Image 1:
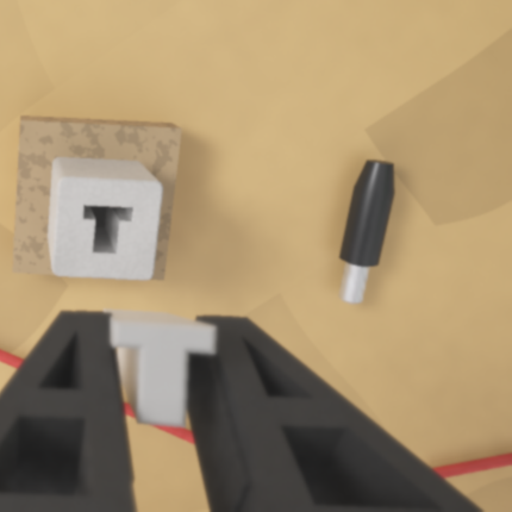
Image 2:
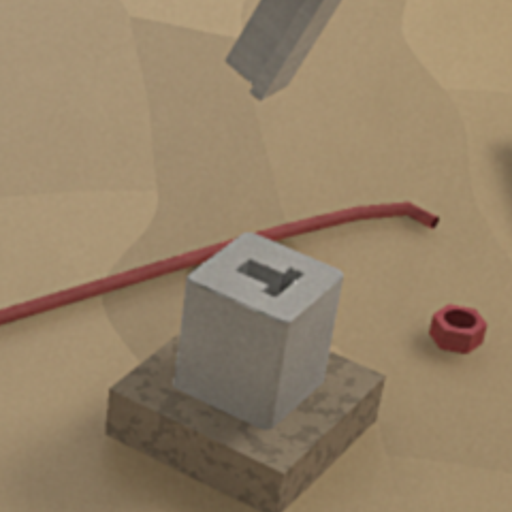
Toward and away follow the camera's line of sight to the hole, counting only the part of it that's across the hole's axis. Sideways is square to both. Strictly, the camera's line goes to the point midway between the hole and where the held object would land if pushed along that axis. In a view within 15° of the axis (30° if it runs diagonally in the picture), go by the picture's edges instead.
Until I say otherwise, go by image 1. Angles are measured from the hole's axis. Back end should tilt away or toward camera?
away
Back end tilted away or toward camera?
toward
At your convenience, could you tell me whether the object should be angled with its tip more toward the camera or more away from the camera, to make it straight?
Toward
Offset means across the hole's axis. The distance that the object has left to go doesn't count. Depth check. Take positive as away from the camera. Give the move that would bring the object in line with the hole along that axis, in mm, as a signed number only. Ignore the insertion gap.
-7.3
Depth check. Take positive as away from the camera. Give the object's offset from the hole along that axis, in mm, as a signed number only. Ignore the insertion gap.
+7.3
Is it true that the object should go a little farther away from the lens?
No
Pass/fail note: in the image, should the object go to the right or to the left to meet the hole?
To the right
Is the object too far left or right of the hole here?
left
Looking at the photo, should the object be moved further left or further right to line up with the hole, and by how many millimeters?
Further right, 3.1 mm
